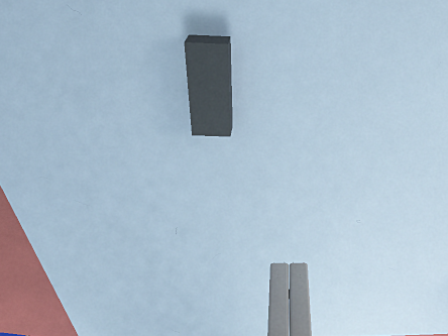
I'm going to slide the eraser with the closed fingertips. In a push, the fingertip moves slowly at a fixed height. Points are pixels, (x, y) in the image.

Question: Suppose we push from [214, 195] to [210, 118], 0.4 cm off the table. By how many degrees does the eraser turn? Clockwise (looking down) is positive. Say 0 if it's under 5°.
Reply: 0
